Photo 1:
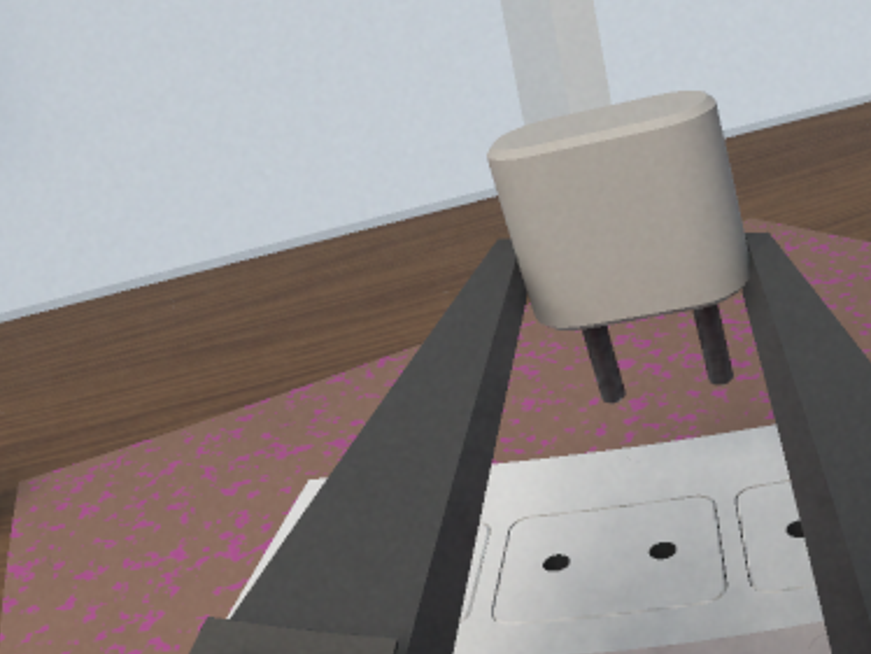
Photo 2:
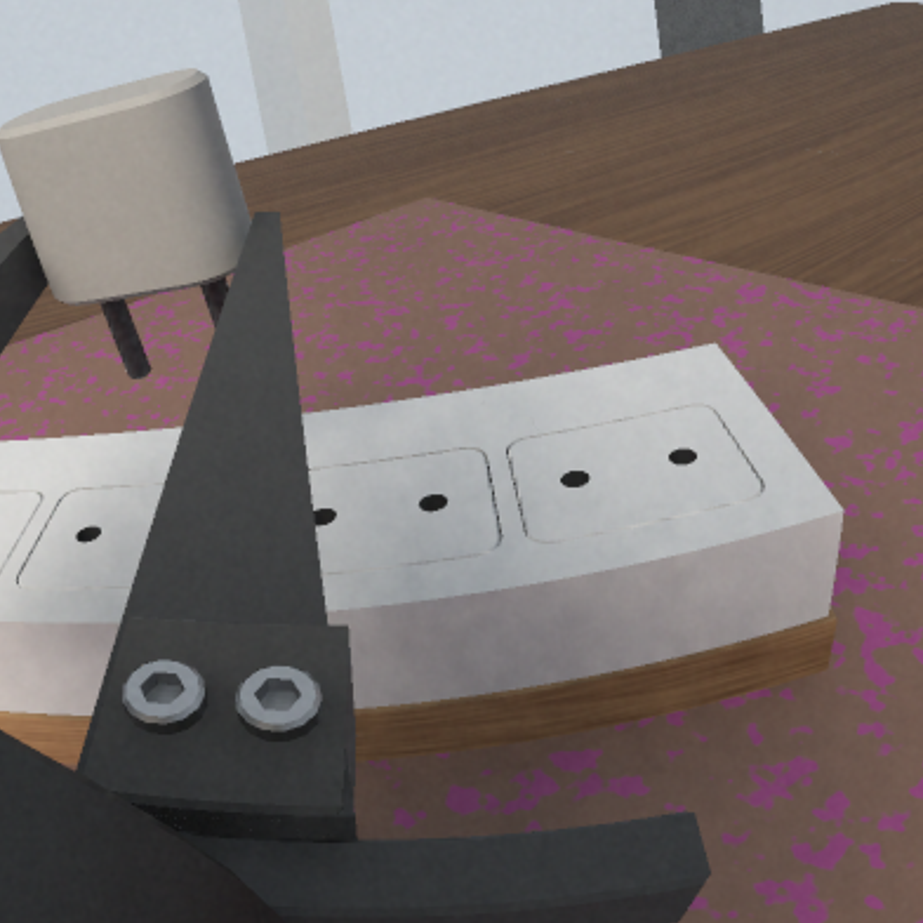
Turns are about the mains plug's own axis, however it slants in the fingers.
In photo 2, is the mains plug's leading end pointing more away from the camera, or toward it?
Away
